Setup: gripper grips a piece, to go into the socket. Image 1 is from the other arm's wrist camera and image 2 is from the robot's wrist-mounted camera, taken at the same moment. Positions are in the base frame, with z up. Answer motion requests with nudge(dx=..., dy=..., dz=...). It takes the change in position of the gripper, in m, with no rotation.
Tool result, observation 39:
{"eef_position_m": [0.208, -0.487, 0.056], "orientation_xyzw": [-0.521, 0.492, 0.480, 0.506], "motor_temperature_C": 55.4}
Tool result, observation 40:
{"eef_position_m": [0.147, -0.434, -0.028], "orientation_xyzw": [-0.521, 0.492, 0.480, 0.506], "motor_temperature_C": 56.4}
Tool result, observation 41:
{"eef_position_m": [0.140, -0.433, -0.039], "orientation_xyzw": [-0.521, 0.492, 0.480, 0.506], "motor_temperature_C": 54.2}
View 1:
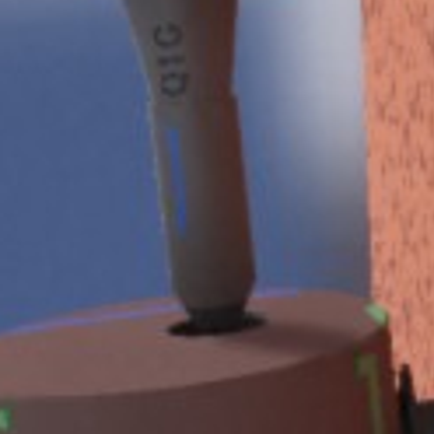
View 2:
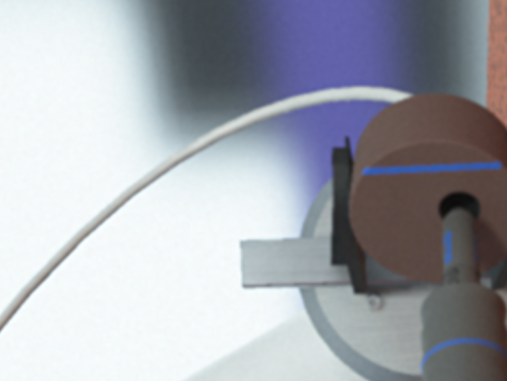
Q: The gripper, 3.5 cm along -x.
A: nudge(dx=-0.035, dy=0.000, dz=0.000)
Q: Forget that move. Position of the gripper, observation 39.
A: [0.208, -0.487, 0.056]
